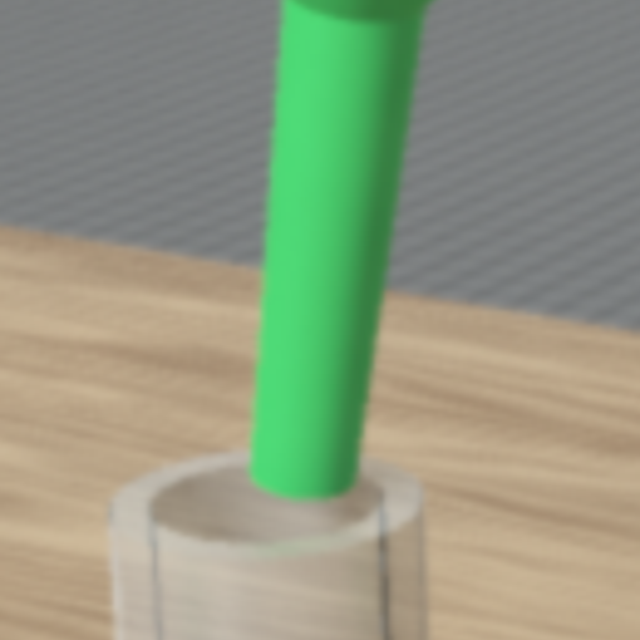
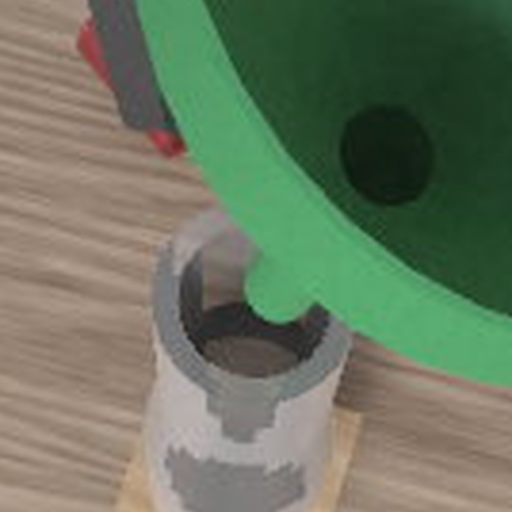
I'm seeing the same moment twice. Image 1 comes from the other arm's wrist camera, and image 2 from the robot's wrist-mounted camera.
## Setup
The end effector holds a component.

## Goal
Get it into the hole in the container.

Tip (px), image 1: (303, 474)
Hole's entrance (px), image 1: (267, 501)
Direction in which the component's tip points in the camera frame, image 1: [-0.19, 0.89, 0.41]
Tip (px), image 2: (278, 286)
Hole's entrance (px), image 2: (255, 301)
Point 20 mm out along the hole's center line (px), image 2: (264, 229)
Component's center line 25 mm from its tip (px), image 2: (341, 211)
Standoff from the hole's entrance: 2.0 mm
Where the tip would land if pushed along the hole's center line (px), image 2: (277, 292)
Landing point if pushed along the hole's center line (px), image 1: (304, 499)
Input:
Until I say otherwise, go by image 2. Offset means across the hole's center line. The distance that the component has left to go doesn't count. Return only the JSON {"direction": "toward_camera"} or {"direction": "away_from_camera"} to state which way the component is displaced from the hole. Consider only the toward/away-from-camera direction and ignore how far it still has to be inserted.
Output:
{"direction": "away_from_camera"}
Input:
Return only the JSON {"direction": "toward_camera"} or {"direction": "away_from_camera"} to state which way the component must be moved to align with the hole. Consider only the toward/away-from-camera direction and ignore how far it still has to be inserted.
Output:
{"direction": "toward_camera"}
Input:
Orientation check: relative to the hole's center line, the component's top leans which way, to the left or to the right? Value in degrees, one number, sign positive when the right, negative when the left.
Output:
11
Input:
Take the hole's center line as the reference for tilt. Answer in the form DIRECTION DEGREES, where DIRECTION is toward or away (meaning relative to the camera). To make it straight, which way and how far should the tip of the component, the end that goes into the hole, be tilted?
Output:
toward 3
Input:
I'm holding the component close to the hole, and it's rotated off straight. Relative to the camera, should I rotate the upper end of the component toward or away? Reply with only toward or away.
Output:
away
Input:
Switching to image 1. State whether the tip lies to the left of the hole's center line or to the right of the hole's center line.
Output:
Right
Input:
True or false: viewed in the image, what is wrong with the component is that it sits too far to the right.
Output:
True
